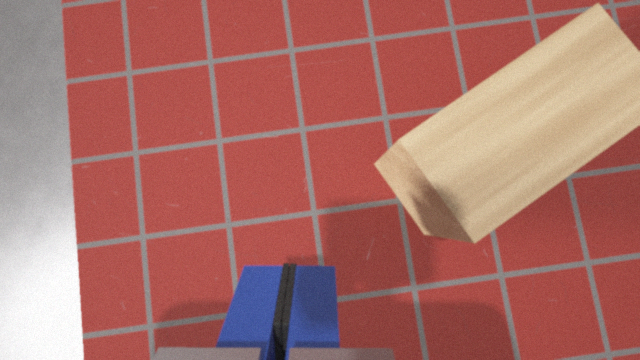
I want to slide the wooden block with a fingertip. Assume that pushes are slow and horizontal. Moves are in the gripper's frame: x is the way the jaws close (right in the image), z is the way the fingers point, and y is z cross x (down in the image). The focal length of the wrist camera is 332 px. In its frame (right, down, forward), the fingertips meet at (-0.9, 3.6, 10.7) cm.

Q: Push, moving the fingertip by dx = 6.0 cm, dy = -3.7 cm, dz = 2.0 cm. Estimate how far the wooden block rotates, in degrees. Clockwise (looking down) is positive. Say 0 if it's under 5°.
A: 0

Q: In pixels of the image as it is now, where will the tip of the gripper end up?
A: (470, 162)

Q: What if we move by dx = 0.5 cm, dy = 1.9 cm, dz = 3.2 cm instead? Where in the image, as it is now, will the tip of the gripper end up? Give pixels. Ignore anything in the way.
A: (311, 274)

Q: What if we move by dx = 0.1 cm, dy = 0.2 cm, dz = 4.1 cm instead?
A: (301, 229)

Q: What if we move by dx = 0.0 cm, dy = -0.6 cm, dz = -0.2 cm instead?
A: (290, 280)
